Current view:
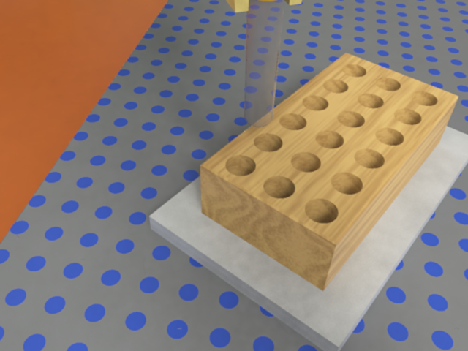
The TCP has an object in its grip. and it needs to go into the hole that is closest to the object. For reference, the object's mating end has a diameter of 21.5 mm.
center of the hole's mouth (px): [268, 142]
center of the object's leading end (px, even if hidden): [258, 116]
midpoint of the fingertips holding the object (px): [263, 2]
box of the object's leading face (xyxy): [245, 107, 271, 126]
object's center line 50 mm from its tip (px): [261, 66]
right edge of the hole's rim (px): [282, 143]
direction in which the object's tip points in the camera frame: [0.00, 0.56, 0.83]
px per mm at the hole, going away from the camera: 0.8
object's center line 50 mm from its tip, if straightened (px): [263, 57]
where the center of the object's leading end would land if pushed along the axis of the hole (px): [256, 137]
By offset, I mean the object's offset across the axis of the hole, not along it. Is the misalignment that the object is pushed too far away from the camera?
Yes
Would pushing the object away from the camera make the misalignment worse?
Yes
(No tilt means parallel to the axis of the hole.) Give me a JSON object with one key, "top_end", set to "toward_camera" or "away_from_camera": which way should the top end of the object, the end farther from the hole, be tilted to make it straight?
{"top_end": "away_from_camera"}
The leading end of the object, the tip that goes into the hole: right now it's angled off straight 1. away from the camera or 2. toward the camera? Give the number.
1
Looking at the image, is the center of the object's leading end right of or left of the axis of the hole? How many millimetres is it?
left, 9.2 mm
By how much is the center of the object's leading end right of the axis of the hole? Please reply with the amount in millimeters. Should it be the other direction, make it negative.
-9.2
